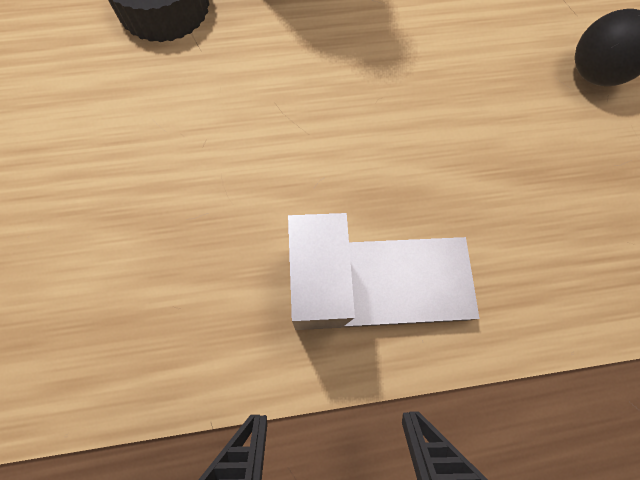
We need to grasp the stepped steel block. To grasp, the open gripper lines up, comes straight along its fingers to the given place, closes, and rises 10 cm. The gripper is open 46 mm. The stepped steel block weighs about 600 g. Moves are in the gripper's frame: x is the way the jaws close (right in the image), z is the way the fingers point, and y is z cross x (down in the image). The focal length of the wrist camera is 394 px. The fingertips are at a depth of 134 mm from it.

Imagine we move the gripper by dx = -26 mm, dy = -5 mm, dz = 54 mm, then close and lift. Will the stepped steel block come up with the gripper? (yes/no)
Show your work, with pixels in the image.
Open fingertips: (219, 316) and (320, 315)
Their height above the table: 15 mm
Way in: a finger hits the stepped steel block at (326, 324).
Answer: no
